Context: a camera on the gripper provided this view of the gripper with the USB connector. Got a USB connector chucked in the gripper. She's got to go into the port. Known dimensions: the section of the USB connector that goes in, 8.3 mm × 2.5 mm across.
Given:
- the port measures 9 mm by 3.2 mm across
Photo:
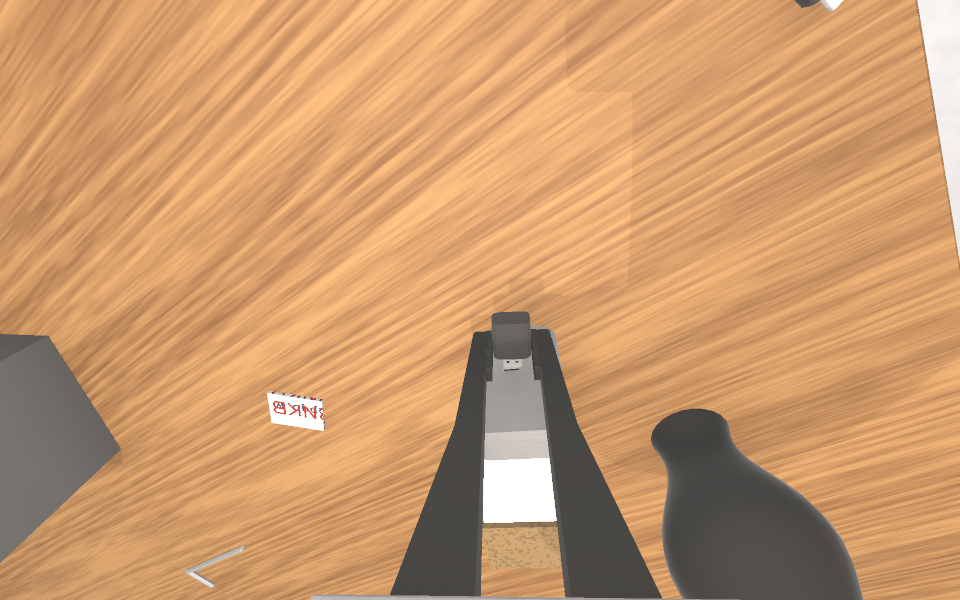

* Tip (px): (512, 365)
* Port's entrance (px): (511, 368)
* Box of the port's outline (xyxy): [500, 365, 522, 371]
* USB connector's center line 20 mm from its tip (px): (511, 327)
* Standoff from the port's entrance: 2 mm
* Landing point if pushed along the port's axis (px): (513, 369)

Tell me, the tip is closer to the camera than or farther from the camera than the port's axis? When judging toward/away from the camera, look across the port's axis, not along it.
Closer

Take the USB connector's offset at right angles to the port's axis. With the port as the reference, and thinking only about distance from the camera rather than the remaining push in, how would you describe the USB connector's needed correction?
Further from the camera

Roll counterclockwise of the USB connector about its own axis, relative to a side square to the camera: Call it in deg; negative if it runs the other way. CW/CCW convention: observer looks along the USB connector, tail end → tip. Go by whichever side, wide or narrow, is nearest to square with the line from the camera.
0.0

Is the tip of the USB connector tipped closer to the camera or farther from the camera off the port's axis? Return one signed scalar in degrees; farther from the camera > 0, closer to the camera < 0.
6.1

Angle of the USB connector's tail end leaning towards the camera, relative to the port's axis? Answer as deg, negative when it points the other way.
6.1

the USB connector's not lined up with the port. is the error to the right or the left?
to the right

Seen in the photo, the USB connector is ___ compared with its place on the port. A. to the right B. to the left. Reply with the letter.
A
